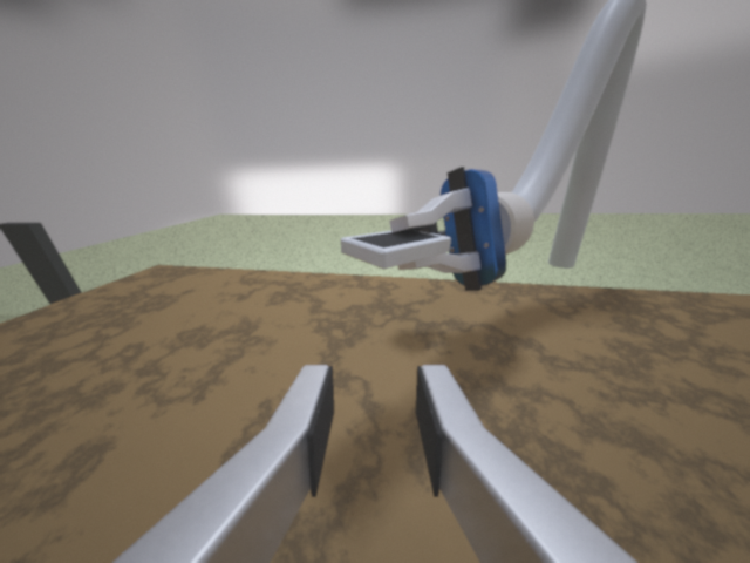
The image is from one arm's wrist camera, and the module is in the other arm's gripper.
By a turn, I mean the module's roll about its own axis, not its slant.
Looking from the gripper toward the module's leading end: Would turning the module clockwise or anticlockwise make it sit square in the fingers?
clockwise
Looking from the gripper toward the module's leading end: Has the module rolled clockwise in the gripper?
no
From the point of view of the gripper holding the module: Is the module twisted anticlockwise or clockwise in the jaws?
anticlockwise
